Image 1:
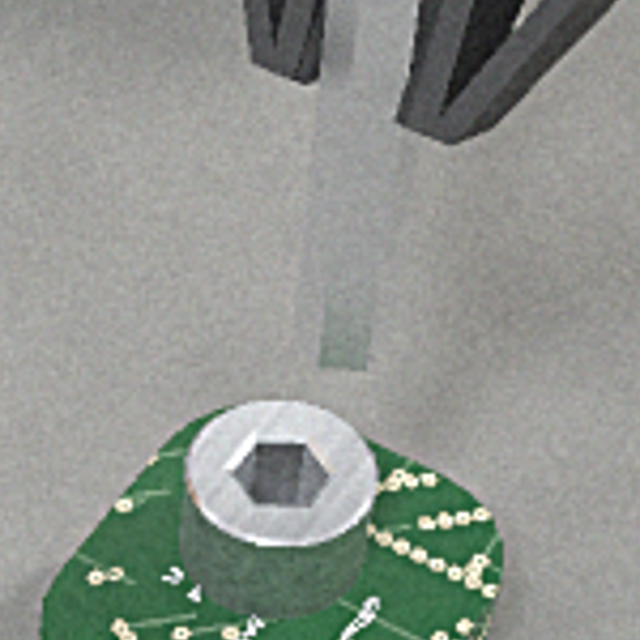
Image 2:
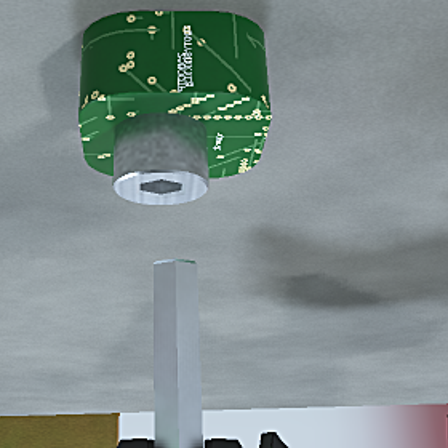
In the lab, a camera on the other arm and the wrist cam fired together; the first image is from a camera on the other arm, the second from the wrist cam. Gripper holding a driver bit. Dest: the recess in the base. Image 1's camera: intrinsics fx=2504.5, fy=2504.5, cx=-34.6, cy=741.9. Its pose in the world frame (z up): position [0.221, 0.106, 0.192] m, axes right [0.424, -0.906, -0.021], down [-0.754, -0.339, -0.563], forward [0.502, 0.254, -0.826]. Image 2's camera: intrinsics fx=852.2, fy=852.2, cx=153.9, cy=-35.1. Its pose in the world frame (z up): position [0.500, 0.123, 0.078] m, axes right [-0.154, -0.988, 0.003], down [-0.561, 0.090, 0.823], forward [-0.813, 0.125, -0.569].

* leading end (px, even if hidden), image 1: (340, 341)
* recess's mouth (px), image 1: (281, 468)
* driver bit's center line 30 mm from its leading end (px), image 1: (376, 64)
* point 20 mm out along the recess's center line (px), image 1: (302, 305)
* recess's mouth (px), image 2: (161, 189)
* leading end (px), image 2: (174, 263)
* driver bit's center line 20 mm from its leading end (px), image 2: (177, 404)
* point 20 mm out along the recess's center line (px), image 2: (162, 312)
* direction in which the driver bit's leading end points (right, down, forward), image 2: [-0.01, -0.85, 0.53]
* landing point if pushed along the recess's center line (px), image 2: (173, 181)
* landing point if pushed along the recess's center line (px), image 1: (324, 450)
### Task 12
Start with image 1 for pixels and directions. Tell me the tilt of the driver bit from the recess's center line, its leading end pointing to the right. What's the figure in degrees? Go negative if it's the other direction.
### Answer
1
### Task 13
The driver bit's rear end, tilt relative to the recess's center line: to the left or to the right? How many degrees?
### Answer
left, 1°
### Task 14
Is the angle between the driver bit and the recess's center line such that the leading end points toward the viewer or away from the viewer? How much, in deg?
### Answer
away, 2°
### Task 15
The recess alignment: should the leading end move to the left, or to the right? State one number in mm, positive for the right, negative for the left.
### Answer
-3.5
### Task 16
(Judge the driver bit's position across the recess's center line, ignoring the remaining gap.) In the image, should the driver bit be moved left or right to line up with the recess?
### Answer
Left
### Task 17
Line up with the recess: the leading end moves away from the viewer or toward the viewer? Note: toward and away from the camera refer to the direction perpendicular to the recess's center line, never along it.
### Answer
toward
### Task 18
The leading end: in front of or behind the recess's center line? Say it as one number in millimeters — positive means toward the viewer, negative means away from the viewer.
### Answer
-2.7
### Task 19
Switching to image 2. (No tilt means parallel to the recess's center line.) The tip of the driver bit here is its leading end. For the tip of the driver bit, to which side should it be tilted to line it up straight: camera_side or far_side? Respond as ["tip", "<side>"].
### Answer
["tip", "far_side"]
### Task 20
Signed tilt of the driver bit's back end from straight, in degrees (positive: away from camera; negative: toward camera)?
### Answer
+2°
